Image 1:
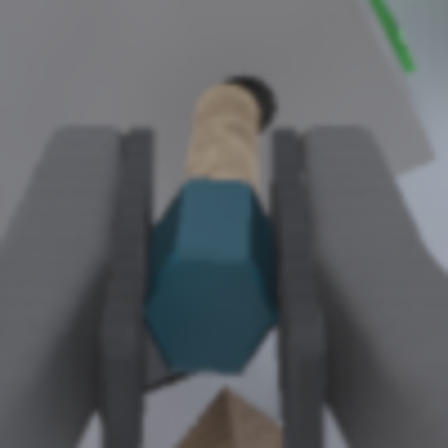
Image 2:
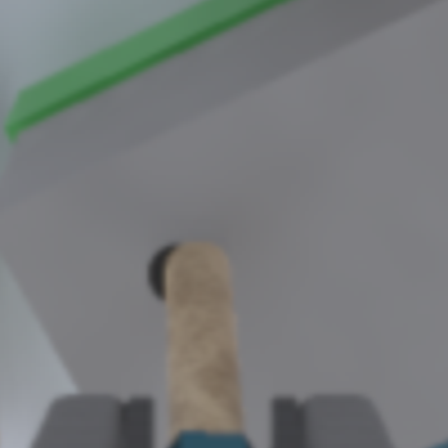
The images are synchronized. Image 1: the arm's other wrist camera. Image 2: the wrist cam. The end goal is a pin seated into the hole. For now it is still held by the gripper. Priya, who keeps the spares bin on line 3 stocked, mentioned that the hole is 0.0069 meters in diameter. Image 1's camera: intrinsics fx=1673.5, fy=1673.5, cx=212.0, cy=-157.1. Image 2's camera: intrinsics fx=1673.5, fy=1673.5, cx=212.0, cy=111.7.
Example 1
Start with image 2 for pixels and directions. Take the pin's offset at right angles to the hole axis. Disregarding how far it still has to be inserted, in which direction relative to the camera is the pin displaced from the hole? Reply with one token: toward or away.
toward
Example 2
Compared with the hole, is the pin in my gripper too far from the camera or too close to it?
It's too close to the camera.
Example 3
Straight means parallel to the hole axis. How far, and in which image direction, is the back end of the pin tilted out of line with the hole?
2° to the right
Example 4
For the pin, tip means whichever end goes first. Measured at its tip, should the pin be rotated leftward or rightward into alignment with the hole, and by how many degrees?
Rightward, 2°
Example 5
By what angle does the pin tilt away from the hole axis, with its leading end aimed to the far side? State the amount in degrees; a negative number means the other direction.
-5
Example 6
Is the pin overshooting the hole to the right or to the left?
right
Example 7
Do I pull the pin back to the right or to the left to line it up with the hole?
left
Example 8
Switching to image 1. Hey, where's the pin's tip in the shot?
[226, 114]
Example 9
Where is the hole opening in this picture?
[244, 106]
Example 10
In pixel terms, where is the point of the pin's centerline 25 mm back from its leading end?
[220, 182]
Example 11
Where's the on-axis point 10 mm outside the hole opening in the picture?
[245, 139]
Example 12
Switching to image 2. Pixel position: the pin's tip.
[198, 269]
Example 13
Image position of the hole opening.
[180, 274]
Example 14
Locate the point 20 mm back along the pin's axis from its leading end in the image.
[203, 364]
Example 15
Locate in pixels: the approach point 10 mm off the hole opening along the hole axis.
[178, 311]
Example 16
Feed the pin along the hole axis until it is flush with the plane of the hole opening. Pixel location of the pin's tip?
[198, 268]
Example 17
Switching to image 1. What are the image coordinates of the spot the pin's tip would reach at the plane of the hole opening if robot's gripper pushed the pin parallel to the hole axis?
[226, 113]
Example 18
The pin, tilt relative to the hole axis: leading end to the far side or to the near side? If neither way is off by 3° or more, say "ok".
Far side
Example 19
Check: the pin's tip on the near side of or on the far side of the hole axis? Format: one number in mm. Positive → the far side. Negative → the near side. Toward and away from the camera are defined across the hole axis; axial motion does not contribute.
+0.6
